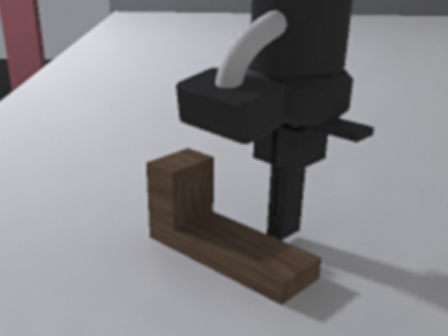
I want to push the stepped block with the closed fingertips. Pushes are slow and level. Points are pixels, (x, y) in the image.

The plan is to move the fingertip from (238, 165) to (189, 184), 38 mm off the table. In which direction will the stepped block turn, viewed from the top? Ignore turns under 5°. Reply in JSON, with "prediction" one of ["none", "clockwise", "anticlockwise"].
{"prediction": "anticlockwise"}
